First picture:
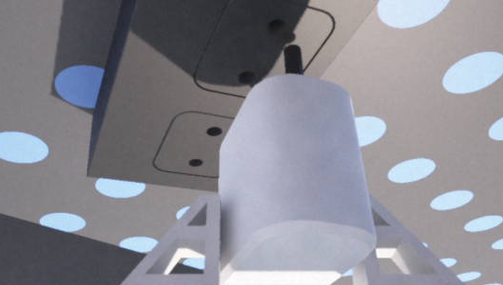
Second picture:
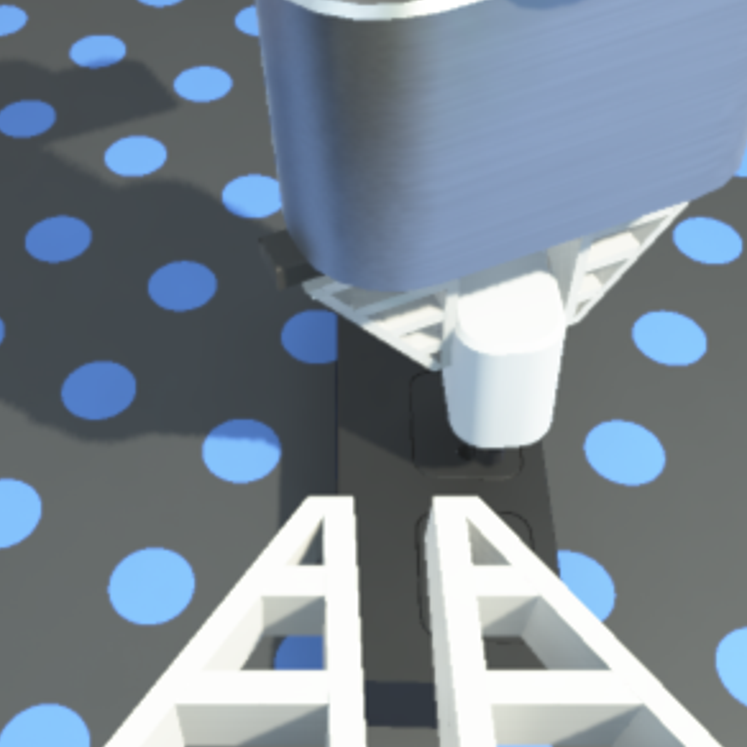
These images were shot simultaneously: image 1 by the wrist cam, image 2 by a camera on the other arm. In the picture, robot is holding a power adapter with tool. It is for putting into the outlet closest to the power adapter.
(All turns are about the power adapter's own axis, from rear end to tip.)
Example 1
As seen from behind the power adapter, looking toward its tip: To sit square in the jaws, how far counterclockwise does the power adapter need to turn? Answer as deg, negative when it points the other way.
19

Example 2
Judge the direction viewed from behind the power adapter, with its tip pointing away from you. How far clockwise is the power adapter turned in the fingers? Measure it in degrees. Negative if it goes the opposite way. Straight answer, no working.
19
